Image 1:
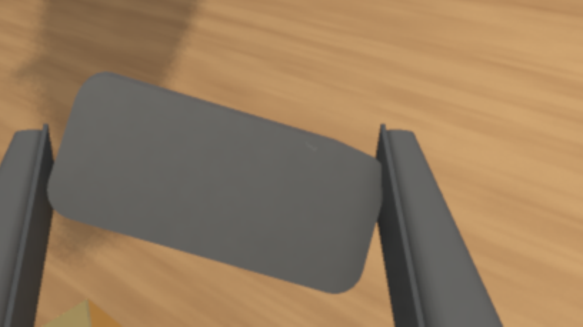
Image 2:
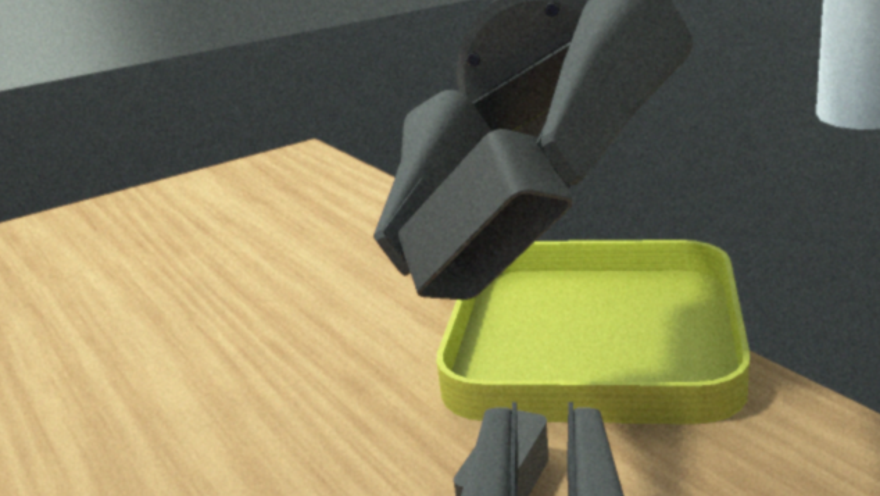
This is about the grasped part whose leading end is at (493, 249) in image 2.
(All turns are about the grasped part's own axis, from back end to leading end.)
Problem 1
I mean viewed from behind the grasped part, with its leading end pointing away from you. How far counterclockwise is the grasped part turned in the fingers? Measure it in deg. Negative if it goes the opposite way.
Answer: -17

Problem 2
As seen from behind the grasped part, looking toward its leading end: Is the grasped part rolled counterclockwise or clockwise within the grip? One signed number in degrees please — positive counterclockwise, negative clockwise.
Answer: -17
